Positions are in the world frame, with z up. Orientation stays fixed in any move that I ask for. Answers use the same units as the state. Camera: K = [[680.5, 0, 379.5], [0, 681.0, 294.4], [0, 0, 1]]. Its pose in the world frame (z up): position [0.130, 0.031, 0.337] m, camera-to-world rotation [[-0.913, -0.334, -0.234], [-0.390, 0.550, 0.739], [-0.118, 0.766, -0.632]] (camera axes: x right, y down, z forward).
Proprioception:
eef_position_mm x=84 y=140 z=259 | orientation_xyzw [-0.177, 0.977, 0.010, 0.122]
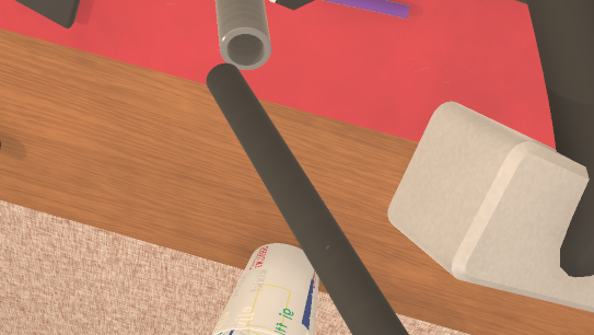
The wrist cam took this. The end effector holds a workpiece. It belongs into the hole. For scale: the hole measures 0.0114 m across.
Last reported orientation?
[-0.177, 0.977, 0.010, 0.122]

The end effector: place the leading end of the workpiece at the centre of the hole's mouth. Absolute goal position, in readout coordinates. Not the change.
x=81 y=138 z=244
